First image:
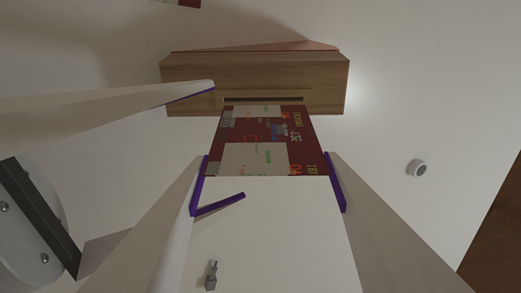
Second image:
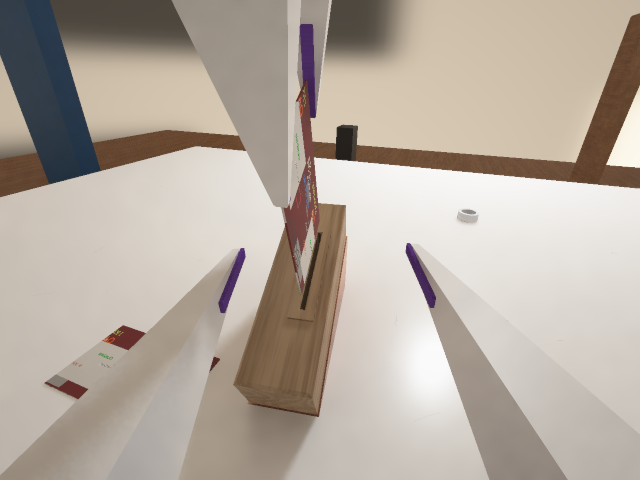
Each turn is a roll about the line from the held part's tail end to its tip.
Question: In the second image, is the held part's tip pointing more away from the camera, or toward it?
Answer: Away

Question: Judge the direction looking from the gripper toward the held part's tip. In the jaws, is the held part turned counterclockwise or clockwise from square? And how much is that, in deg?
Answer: 1 deg clockwise

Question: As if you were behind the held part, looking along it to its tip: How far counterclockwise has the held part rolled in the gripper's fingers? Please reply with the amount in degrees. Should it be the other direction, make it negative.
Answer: -1

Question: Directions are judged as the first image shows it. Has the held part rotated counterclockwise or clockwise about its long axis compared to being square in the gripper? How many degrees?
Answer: 1 deg clockwise
